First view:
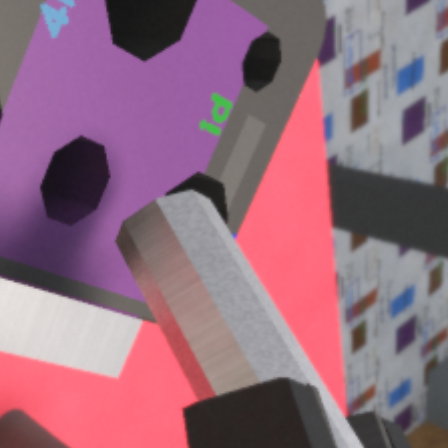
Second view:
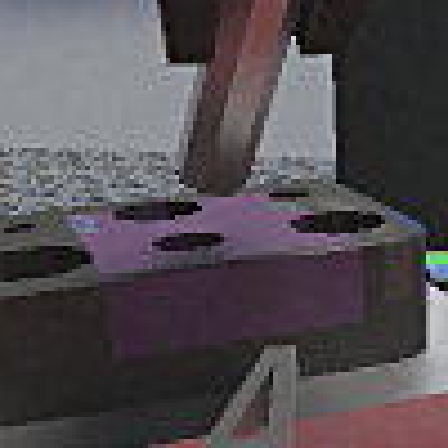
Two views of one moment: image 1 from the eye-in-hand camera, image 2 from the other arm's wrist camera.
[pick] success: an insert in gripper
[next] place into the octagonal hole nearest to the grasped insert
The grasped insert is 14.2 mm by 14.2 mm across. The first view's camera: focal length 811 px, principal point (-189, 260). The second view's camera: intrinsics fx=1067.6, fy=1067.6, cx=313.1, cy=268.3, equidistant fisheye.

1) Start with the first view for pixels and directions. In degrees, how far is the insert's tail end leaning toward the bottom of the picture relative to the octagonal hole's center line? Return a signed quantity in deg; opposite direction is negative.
37
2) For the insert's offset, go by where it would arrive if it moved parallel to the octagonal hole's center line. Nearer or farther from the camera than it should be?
farther
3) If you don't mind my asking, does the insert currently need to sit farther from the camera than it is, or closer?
closer
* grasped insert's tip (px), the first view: (161, 220)
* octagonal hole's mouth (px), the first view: (75, 181)
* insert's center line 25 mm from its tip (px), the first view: (240, 359)
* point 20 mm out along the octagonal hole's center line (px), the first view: (172, 210)
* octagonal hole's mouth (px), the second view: (188, 241)
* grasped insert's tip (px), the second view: (212, 170)
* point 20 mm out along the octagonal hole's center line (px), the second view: (181, 145)
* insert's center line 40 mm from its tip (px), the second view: (253, 15)
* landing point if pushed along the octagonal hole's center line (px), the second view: (217, 239)
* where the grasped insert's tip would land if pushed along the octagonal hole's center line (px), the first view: (93, 199)
